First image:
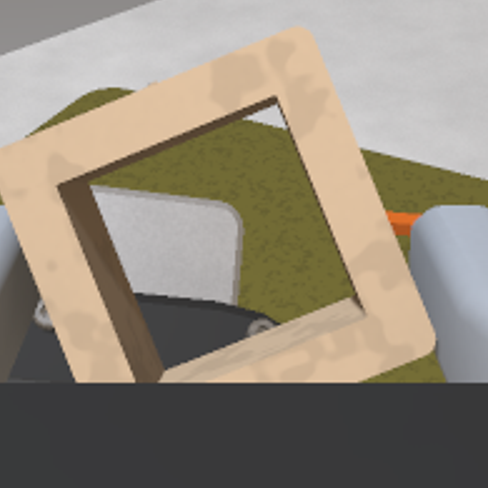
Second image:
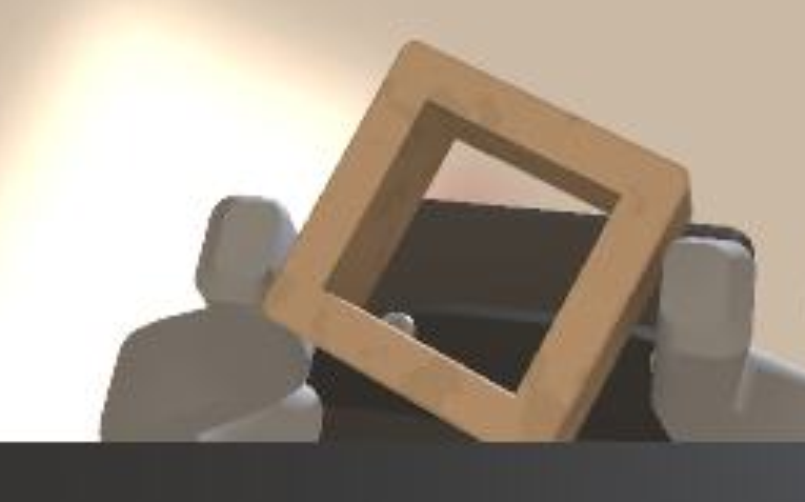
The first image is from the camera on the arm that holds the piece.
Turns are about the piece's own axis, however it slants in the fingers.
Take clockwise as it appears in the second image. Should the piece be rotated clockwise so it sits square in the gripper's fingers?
no

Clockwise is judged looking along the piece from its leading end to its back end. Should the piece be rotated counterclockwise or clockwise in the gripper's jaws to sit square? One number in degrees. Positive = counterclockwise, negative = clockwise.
22

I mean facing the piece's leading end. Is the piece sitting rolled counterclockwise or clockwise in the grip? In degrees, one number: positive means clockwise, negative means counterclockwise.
22
